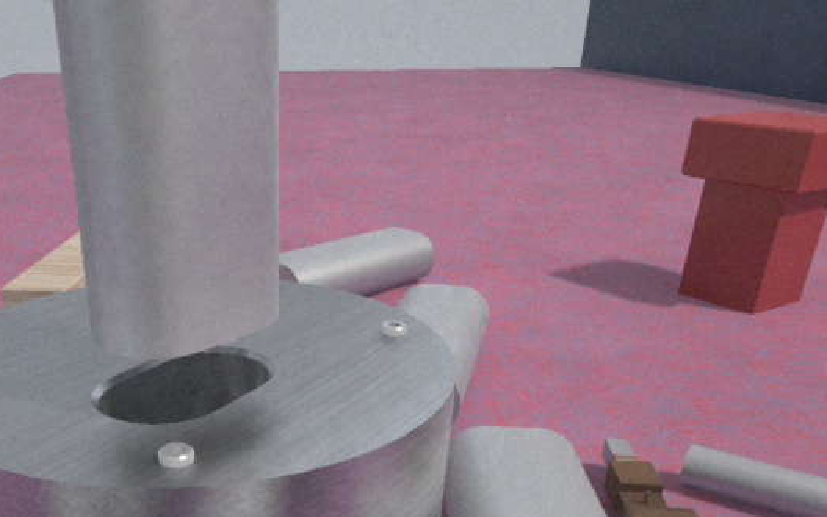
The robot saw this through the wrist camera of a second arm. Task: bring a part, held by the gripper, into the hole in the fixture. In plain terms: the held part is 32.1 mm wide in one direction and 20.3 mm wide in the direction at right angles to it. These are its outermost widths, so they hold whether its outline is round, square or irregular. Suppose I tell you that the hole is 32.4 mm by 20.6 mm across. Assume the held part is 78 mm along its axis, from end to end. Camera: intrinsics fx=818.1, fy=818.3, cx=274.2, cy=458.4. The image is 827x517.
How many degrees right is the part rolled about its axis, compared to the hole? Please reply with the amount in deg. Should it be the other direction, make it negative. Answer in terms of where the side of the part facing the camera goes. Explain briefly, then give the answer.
Across its tip, its midline runs from [106, 351] to [258, 300]
Matched to the hole, that would run from [116, 354] to [249, 298]
So it's rolled about 8° left
Answer: -8

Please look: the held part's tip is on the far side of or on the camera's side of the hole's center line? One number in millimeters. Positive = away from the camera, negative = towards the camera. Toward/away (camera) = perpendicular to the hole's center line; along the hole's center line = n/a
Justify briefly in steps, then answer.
Tip at [188, 324], hole at [186, 380]
Gap along the axis ≈ 10.5 mm
Pushed straight in, it lands at [192, 385]
Its miss has a component of 4.7 px towards the camera
Scale that way ≈ 2.43 px/mm
Offset = 4.7 / 2.43 = 1.9 mm
Answer: -1.9
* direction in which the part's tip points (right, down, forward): [0.00, 0.87, 0.49]
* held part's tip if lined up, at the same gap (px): [183, 320]
